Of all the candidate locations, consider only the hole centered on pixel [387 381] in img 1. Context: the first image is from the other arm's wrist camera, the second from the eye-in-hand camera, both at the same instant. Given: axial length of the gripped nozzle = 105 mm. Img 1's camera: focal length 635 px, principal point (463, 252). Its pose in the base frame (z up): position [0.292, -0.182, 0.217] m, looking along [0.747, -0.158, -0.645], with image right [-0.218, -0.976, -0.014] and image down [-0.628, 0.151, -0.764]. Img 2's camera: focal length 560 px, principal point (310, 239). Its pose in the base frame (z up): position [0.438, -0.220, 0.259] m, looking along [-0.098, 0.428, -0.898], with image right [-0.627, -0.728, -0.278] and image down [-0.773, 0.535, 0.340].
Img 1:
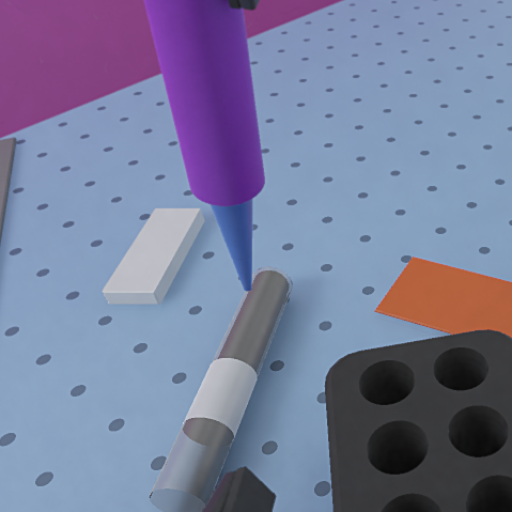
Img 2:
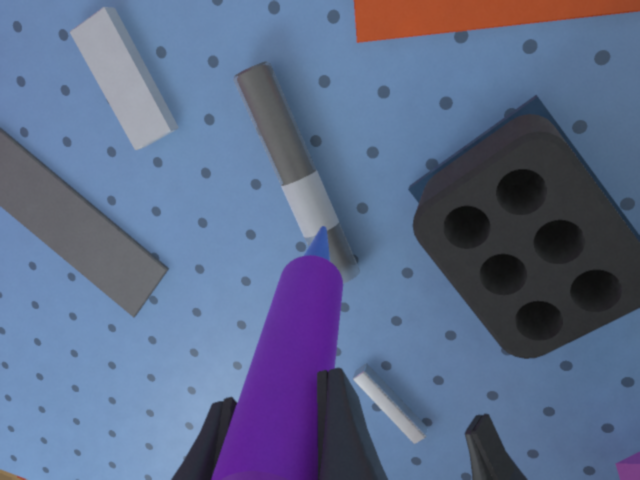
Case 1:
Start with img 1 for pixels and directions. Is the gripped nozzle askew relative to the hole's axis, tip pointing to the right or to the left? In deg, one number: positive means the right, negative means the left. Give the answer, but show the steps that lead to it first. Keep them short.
Tip at (247, 288)
50 mm back along its center line: (218, 131)
If it were straight, that would be at (191, 114)
The difference has a component of 24.3 px to the right
At about 5.14 px/mm, that's 24.3 / 5.14 = 4.7 mm
Its tail end leans asin(4.7 / 50) = 5° that way, so its tip points to the left
=> -5

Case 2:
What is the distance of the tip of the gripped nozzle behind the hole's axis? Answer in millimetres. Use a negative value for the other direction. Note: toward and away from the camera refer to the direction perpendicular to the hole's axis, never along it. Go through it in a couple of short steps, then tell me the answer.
Img 1: tip at (247, 288), hole at (387, 381)
Img 2: tip at (323, 229), hole at (466, 227)
Let g be the gap along the axis, d the offset away from img 1's camera, and s the offset to the right in img 1
s ≈ -28.0 mm
In img 1 it looks 29.7 mm out along the axis: 0.63 g + 0.77 d + 0.11 s = 29.7
In img 2 it looks 3.8 mm out along the axis: 0.32 g - 0.65 d - 0.69 s = 3.8
Solving: g = 14.3 mm, d = 30.9 mm
=> 30.9

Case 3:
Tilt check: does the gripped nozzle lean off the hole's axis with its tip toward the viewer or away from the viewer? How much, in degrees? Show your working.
Tip at (247, 288)
50 mm back along its center line: (218, 131)
If it were straight, that would be at (191, 114)
The difference has a component of 17.6 px toward the viewer
At about 2.23 px/mm, that's 17.6 / 2.23 = 7.9 mm
Its tail end leans asin(7.9 / 50) = 9° that way, so its tip points away from the viewer
=> 9° away

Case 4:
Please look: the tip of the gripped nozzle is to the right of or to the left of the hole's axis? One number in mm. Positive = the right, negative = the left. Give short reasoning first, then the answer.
Tip at (247, 288), hole at (387, 381)
Gap along the axis ≈ 13.9 mm
Pushed straight in, it lands at (259, 325)
Its miss has a component of 110.3 px to the left
Scale that way ≈ 3.94 px/mm
Offset = 110.3 / 3.94 = 28.0 mm
=> -28.0

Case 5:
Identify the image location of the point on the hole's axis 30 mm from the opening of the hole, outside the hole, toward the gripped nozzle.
(374, 295)

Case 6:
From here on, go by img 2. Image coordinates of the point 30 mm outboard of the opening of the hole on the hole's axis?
(463, 264)

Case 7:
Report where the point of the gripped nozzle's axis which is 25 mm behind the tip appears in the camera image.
(315, 264)

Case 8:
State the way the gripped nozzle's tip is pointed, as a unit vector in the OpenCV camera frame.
[0.10, -0.39, 0.92]

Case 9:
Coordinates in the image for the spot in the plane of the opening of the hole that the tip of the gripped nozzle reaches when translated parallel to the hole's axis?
(334, 215)
